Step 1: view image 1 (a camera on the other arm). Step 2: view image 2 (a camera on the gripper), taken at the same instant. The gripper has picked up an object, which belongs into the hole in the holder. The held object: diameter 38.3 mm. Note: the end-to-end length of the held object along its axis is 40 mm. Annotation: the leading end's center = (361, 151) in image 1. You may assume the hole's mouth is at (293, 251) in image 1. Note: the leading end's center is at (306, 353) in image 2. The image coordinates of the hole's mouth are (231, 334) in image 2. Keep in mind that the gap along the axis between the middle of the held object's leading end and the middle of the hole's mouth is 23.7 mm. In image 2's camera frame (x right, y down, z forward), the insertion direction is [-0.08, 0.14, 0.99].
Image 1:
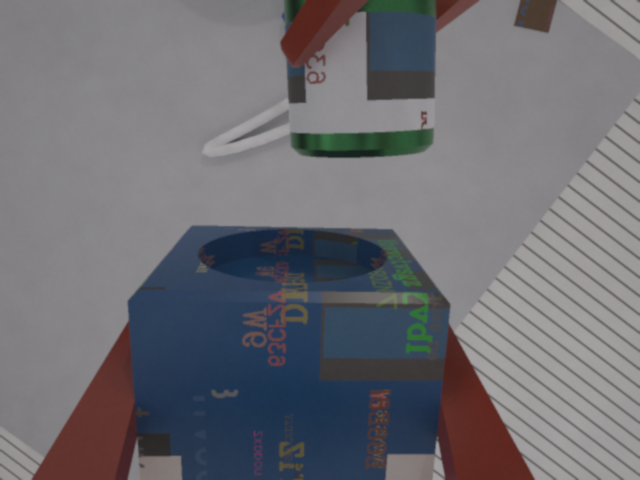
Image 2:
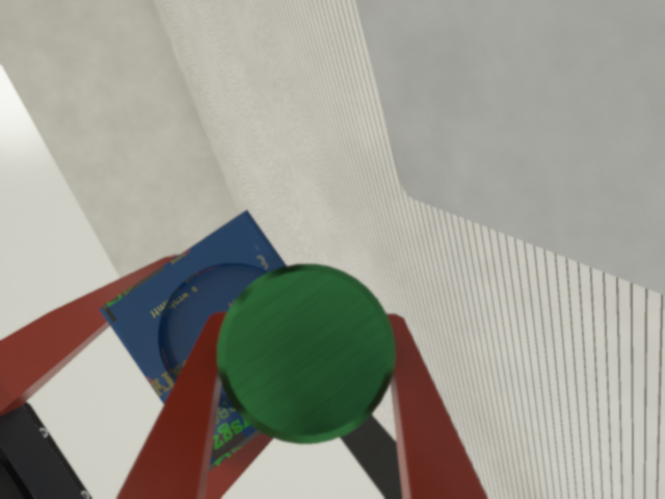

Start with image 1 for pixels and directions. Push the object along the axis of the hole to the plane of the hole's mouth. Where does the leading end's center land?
(357, 236)

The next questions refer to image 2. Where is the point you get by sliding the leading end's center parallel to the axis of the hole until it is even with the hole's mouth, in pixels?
(304, 349)

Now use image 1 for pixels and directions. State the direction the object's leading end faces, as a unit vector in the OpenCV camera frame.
[0.03, 0.97, 0.26]

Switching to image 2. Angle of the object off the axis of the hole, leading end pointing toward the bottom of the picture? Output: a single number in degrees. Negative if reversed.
3.3

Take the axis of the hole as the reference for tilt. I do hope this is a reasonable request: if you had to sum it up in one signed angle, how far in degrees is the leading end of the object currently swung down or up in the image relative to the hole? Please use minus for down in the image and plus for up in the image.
-3.3°

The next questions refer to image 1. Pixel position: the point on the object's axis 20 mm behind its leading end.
(360, 74)

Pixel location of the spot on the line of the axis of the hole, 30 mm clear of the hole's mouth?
(295, 128)

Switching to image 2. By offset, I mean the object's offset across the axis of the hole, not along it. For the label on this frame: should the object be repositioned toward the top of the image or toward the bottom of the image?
Top

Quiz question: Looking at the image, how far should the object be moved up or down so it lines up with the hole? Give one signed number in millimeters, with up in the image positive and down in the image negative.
+5 mm

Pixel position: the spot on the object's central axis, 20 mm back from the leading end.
(306, 352)

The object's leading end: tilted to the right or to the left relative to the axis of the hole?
Right

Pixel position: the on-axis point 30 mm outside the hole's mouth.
(219, 335)

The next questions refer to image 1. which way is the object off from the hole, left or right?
right

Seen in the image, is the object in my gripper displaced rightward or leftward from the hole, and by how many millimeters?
Rightward, 17 mm
